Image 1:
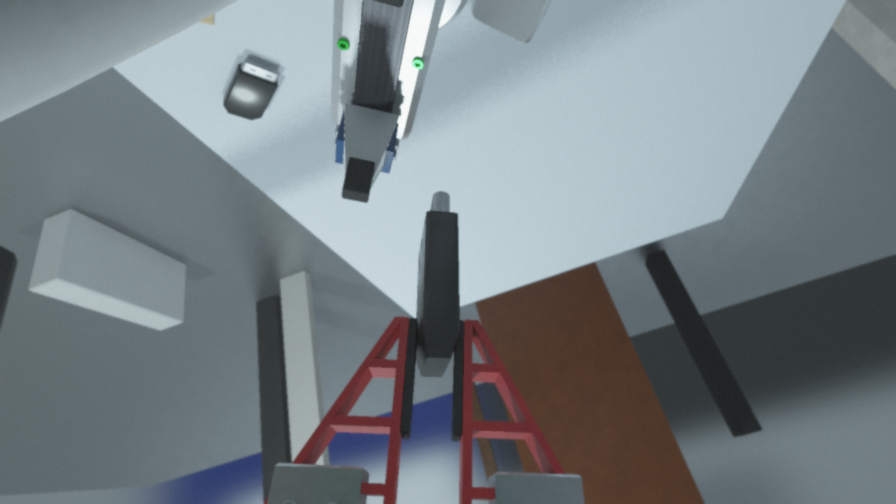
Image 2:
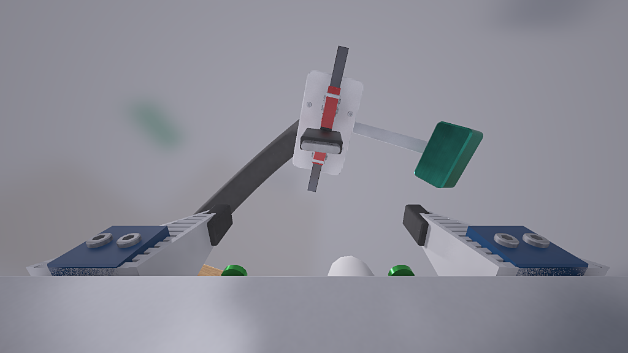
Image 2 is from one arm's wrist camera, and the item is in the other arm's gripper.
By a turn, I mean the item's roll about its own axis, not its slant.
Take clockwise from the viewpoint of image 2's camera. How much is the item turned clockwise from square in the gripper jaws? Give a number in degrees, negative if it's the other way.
-6
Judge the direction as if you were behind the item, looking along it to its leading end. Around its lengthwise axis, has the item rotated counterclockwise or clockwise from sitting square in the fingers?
Clockwise
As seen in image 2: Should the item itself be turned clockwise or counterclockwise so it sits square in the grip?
Clockwise
